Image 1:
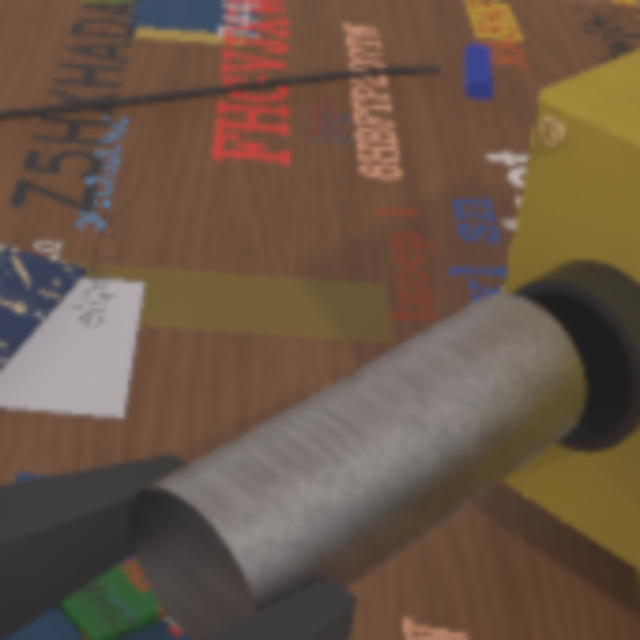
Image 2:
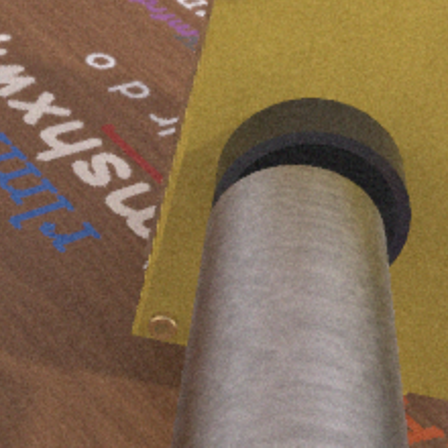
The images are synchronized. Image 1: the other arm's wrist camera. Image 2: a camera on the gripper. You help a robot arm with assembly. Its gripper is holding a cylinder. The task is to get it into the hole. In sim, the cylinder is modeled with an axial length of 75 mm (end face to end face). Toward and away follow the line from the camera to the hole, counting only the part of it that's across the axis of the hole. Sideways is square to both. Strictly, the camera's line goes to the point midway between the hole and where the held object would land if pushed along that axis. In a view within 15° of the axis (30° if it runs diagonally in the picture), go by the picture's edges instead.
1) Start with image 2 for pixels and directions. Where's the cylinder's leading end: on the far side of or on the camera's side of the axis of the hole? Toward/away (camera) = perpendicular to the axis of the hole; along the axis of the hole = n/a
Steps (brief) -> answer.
Image 2: tip at (295, 240), hole at (311, 218)
Image 1: tip at (519, 368), hole at (566, 367)
Let g be the gap along the axis, d the offset away from image 2's camera, and s the offset to the right in image 2
s ≈ -2.6 mm
In image 2 it looks 3.3 mm out along the axis: 0.6 g + 0.8 d + 0.01 s = 3.3
In image 1 it looks -4.4 mm across the axis (down is positive): 0.76 d + 0.65 s = -4.4
Solving: g = 10.3 mm, d = -3.6 mm
=> Camera's side
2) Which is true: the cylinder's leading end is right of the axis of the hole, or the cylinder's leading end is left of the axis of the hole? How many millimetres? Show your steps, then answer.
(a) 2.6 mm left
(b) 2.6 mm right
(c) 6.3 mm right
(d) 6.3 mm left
Tip at (295, 240), hole at (311, 218)
Gap along the axis ≈ 10.4 mm
Pushed straight in, it lands at (295, 200)
Its miss has a component of 15.2 px left
Scale that way ≈ 5.93 px/mm
Offset = 15.2 / 5.93 = 2.6 mm
=> a
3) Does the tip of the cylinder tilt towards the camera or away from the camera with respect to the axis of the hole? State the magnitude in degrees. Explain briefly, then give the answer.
If it were straight, the cylinder would be seen about 38° from end-on
It's seen about 40° from end-on
Its back end leans 40 - 38 = 2° away from the camera, so its tip points towards the camera
=> 2° towards
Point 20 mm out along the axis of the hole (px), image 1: (498, 412)
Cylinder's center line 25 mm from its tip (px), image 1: (426, 429)
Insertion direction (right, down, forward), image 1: [0.73, -0.27, 0.63]
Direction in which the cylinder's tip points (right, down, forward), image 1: [0.73, -0.29, 0.62]
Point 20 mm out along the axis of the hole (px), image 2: (311, 301)
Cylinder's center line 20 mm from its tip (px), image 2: (292, 337)
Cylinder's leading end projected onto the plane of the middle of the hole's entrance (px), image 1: (554, 346)
